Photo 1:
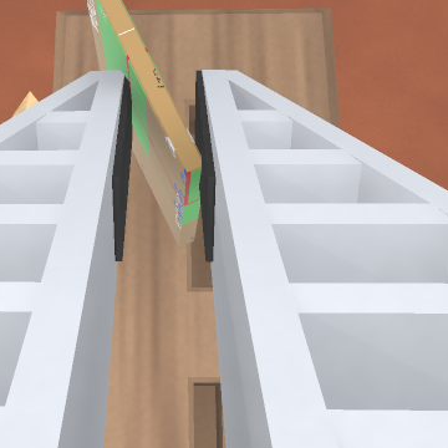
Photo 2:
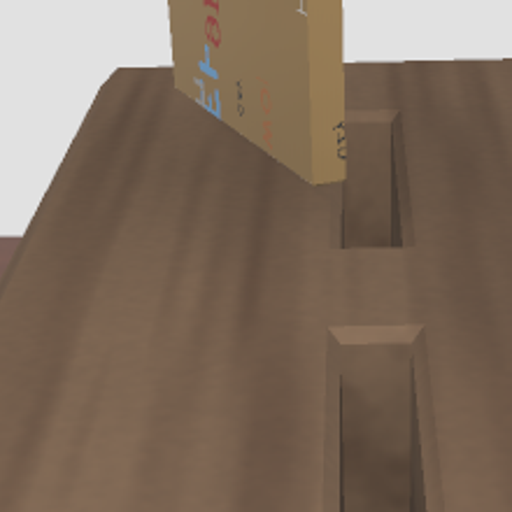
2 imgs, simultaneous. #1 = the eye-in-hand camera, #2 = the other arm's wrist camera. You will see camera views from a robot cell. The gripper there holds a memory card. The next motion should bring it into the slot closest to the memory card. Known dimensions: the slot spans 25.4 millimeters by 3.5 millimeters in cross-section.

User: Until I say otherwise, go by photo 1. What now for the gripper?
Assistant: Turn the memory card 25° clockwise, as seen from its tail end. Shift the memory card 0.76 cm to the right and 0.29 cm toward the viewer. Then slide it straight in.

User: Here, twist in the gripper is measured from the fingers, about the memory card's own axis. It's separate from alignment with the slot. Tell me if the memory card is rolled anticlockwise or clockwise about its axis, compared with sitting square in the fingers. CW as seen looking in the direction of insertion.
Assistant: Anticlockwise
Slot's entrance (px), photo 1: (203, 191)
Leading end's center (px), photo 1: (147, 164)
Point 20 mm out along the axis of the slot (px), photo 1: (212, 141)
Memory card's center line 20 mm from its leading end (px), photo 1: (143, 107)
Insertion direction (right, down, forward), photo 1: [0.04, 0.32, 0.95]
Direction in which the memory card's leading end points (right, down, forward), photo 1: [0.04, 0.32, 0.95]
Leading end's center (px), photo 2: (252, 131)
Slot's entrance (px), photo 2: (369, 170)
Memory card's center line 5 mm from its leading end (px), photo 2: (247, 51)
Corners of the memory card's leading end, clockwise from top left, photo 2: (175, 89), (203, 85), (345, 182), (312, 188)
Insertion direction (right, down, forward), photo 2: [0.03, 0.83, 0.56]
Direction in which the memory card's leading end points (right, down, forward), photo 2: [0.03, 0.83, 0.56]
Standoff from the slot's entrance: 0.16 cm
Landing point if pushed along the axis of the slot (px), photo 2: (253, 156)
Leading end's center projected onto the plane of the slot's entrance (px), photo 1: (147, 167)

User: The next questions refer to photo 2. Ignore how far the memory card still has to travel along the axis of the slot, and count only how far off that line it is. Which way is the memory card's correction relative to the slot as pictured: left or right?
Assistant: Right

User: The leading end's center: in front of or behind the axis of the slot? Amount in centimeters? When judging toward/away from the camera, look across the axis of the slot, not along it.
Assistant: 0.35 cm behind
